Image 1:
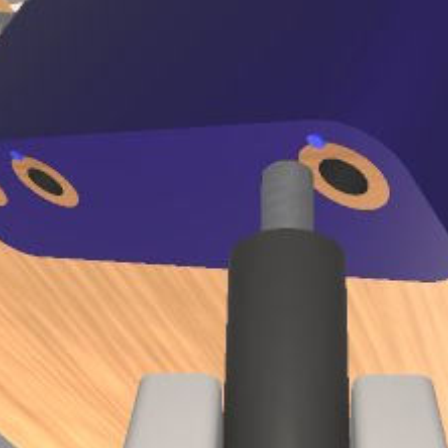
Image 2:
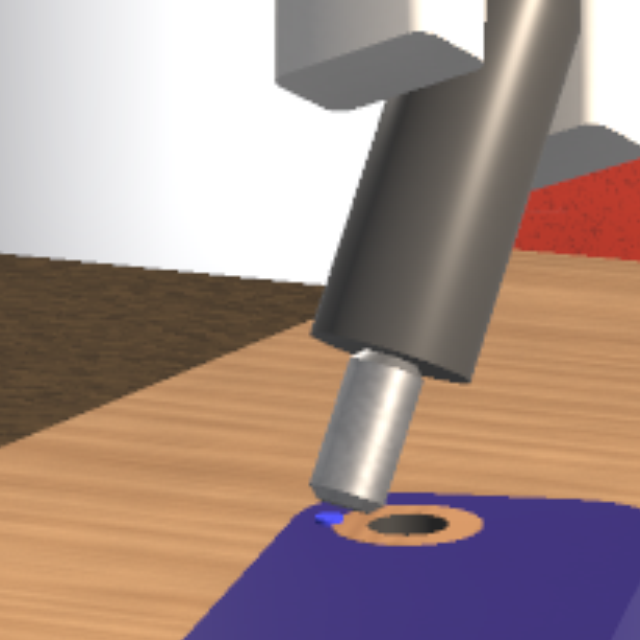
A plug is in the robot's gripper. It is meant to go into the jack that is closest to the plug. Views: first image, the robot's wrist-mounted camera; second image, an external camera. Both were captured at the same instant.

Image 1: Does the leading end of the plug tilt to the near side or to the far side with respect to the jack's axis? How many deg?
far side, 8.3 deg
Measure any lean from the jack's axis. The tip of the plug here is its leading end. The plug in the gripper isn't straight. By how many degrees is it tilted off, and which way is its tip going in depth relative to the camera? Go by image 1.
8.3°, tip away from the camera
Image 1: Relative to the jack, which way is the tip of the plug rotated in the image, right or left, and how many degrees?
Left, 24.3 degrees
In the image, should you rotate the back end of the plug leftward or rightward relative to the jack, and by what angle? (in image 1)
Leftward, 24.3°
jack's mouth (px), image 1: (343, 176)
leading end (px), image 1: (287, 169)
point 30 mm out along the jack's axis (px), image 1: (214, 413)
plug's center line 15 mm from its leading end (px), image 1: (287, 294)
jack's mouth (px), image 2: (408, 525)
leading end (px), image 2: (343, 506)
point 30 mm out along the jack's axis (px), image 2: (409, 114)
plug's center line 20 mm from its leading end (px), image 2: (428, 239)
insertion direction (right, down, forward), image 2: [-0.04, 0.98, 0.18]
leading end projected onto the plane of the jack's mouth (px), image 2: (343, 538)
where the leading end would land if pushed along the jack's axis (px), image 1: (297, 153)
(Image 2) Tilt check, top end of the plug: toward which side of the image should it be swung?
Left
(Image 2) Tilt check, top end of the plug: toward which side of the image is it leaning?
Right
